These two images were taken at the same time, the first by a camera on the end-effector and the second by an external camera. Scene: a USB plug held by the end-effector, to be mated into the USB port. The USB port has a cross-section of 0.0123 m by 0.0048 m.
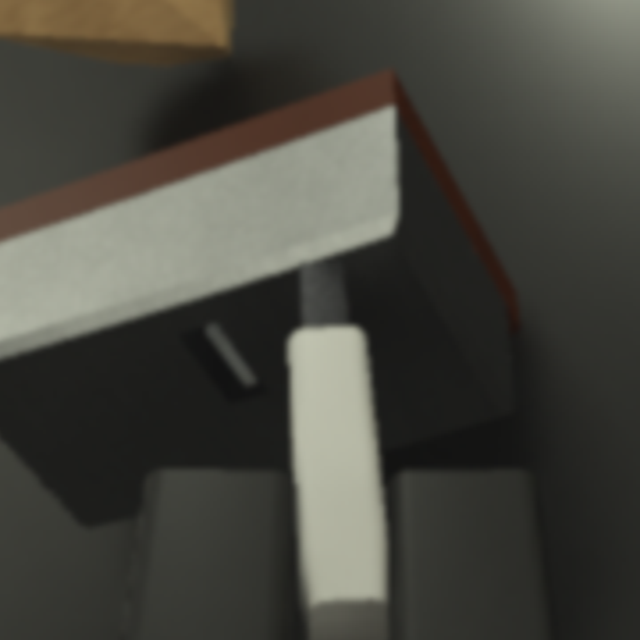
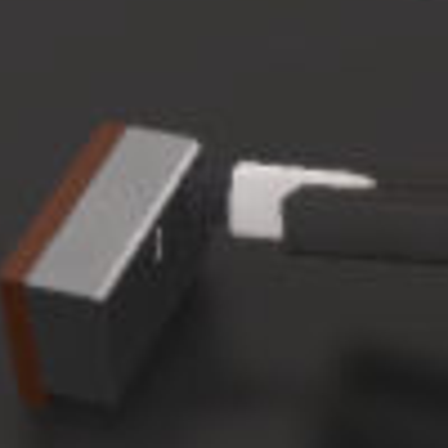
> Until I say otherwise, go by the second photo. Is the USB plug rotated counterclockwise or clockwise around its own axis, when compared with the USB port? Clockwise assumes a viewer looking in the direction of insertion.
clockwise

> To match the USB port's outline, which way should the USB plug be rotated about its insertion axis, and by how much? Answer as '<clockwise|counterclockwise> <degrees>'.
counterclockwise 25

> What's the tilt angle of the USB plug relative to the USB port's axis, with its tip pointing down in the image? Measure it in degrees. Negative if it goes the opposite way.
+5

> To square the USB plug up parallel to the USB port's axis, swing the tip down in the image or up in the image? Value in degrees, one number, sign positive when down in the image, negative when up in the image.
-5

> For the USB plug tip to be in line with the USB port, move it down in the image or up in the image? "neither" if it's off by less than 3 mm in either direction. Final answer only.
down

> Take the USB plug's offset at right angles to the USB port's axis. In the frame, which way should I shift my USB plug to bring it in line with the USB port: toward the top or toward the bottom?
bottom

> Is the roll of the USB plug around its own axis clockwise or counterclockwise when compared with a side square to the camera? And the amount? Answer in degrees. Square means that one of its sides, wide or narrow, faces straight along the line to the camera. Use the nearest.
Unclear from this view: somewhere between 17° clockwise and 23° counterclockwise. I'd look again from closer, or from another side.

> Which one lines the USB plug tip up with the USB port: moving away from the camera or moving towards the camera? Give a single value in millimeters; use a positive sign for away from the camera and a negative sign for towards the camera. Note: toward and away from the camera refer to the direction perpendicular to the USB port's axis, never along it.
-6.3
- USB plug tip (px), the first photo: (321, 304)
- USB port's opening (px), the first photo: (223, 364)
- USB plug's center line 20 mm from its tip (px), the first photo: (332, 444)
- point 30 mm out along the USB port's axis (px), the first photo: (204, 595)
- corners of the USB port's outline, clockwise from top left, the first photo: (176, 334), (217, 322), (269, 392), (230, 404)
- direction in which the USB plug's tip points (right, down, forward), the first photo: [-0.01, -0.47, 0.88]
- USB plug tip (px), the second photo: (186, 193)
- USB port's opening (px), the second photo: (162, 246)
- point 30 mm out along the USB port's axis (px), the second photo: (283, 272)
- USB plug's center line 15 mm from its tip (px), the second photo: (248, 200)
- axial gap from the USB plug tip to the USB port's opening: 0.7 mm
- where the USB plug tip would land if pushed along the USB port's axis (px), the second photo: (184, 193)
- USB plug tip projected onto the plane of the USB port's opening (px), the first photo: (321, 299)

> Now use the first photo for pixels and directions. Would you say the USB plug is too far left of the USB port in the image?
No
